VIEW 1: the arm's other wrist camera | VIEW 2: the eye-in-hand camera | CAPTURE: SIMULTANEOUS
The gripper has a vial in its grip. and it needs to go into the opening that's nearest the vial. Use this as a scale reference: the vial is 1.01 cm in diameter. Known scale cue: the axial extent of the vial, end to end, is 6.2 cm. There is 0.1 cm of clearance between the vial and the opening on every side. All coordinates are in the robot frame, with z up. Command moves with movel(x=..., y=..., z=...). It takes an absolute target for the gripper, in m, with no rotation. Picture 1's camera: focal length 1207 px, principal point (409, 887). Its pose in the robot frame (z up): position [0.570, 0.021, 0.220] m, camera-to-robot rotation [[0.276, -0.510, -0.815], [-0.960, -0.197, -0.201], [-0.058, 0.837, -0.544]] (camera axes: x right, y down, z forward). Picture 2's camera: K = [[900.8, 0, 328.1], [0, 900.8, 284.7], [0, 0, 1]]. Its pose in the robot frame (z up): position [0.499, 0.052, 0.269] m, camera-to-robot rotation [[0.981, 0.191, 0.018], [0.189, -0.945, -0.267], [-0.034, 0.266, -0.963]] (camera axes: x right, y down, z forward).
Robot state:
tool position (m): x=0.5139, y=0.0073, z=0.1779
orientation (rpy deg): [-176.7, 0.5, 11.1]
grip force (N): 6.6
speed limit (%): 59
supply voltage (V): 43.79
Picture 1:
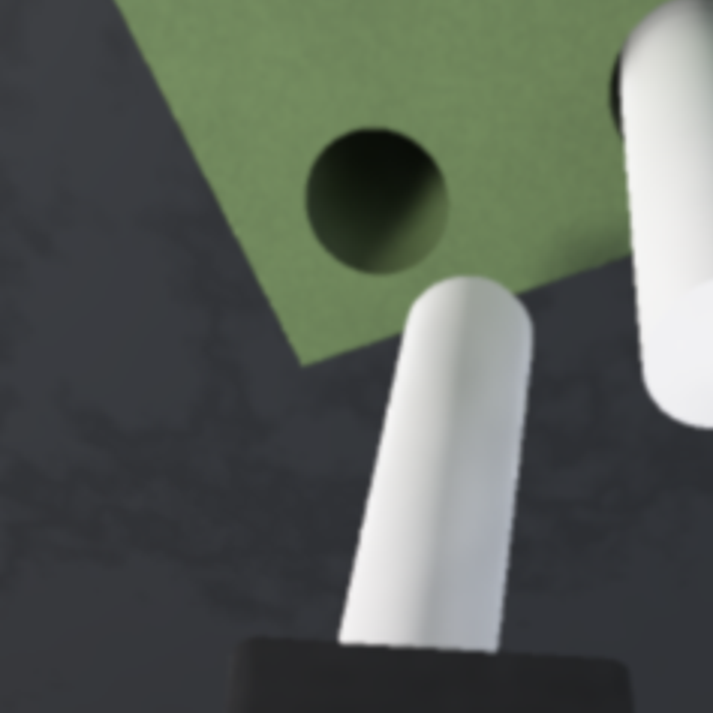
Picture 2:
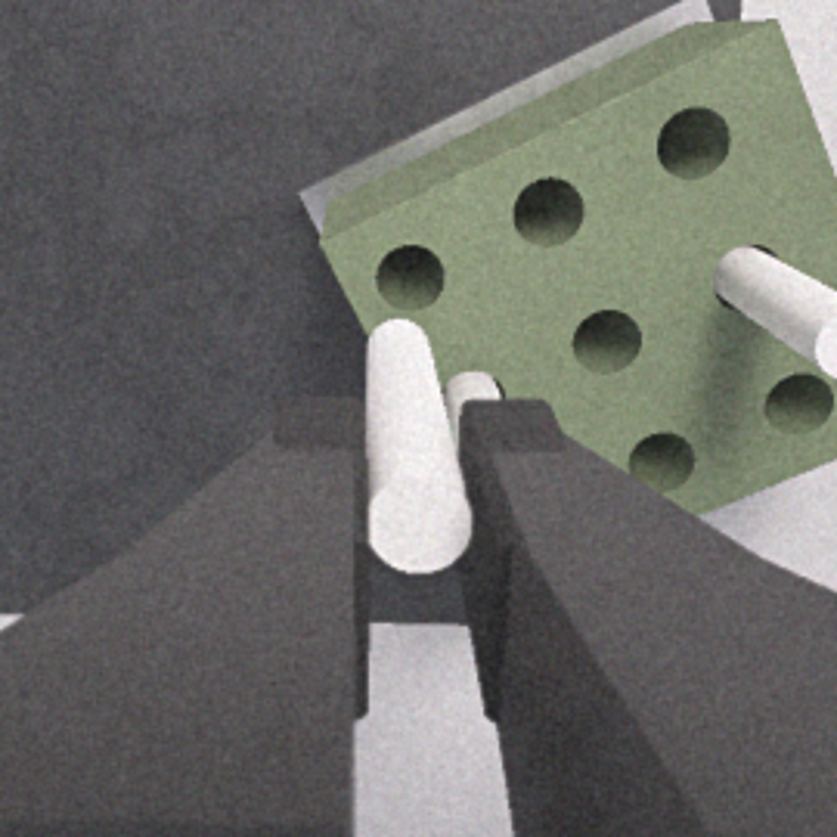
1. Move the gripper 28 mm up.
movel(x=0.5139, y=0.0073, z=0.2059)
